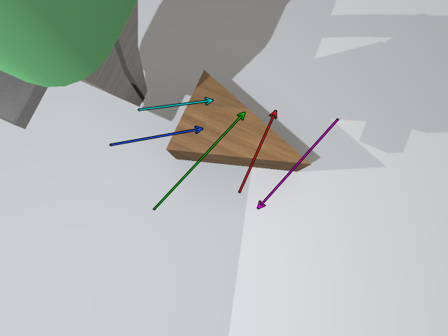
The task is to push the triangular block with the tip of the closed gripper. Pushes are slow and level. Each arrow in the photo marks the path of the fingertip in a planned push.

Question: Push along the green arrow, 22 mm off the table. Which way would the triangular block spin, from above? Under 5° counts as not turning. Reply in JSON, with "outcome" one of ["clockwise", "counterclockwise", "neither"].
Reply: {"outcome": "clockwise"}
